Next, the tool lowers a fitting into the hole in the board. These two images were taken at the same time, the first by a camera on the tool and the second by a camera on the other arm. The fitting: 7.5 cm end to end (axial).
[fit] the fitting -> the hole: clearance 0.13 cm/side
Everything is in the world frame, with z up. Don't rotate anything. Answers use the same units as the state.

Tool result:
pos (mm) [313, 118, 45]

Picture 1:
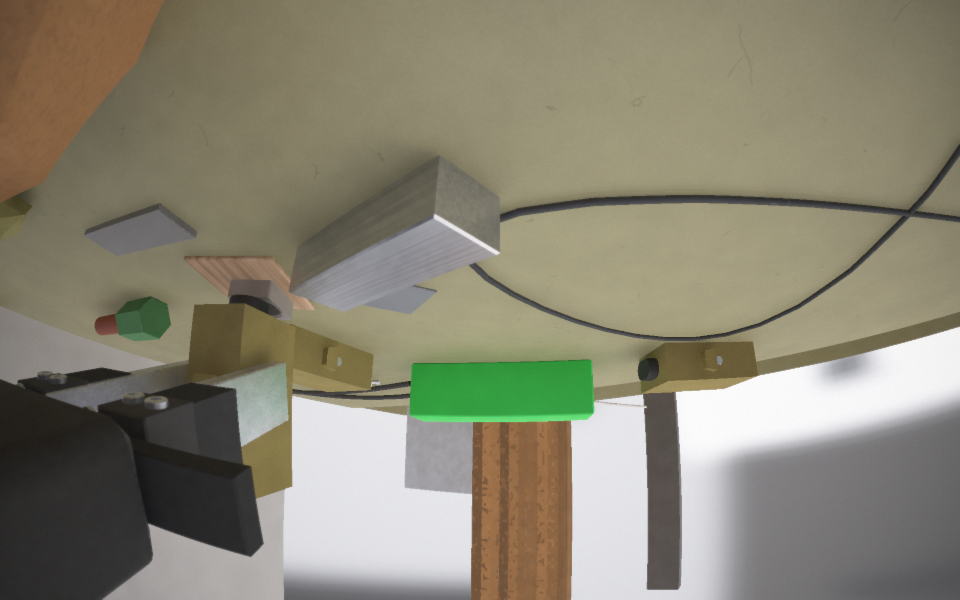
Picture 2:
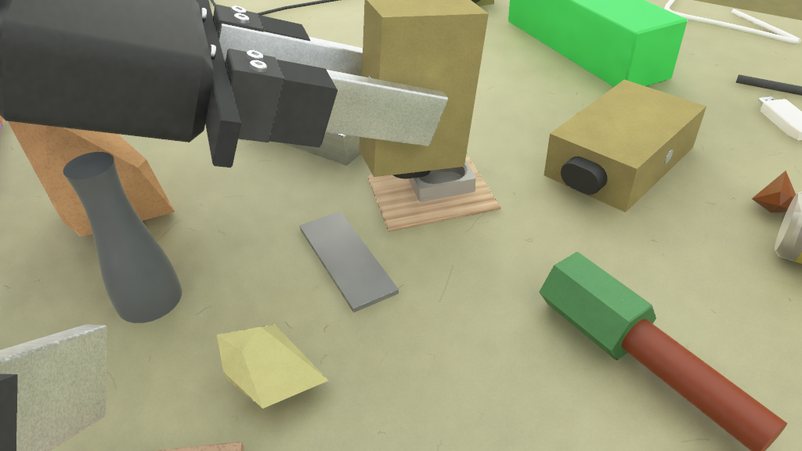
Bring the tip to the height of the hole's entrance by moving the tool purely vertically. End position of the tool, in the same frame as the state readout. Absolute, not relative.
[313, 118, 43]
